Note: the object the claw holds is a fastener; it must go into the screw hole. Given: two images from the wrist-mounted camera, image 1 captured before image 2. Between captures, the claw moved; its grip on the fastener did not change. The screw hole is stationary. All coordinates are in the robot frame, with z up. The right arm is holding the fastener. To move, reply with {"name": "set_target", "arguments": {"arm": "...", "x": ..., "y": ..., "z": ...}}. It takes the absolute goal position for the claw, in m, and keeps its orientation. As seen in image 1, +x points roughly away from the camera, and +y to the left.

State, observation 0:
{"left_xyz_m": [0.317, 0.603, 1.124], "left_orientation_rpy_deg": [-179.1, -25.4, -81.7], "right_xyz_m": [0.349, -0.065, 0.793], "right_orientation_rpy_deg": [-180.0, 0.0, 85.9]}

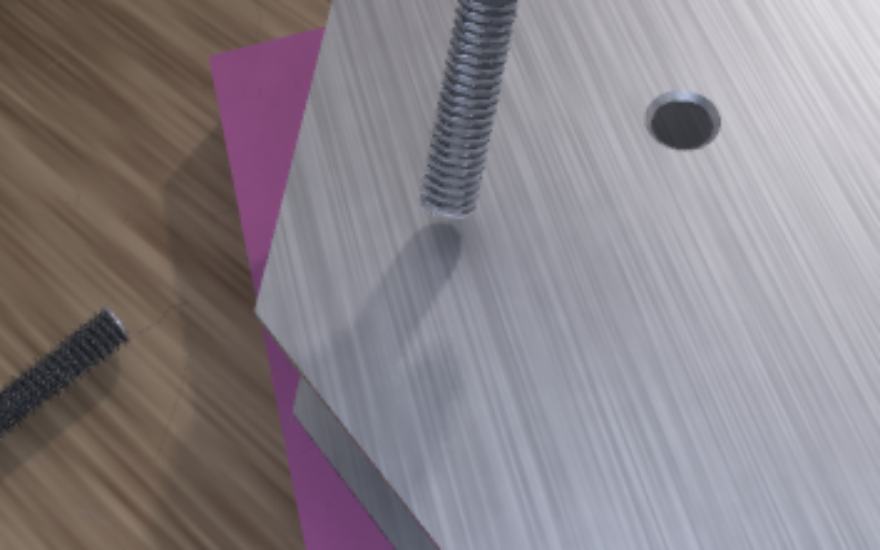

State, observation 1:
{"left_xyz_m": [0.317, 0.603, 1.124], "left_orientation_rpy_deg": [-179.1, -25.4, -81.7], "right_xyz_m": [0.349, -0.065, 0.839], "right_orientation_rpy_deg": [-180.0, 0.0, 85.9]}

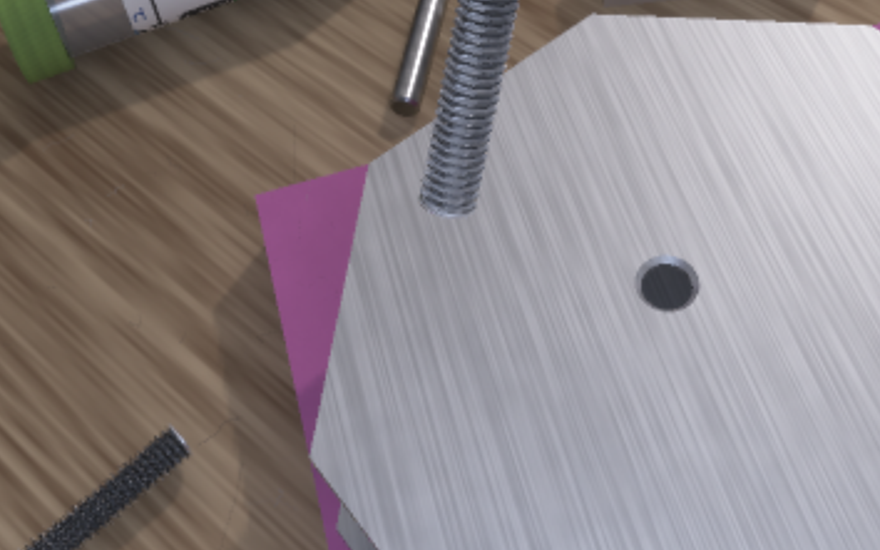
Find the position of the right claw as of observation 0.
[0.349, -0.065, 0.793]

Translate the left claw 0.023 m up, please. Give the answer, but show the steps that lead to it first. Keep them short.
Now at [0.317, 0.603, 1.124]
Move by [0.000, 0.000, 0.023]
x: 0.317 + 0.000 = 0.317
y: 0.603 + 0.000 = 0.603
z: 1.124 + 0.023 = 1.147
So: {"name": "set_target", "arguments": {"arm": "left", "x": 0.317, "y": 0.603, "z": 1.147}}
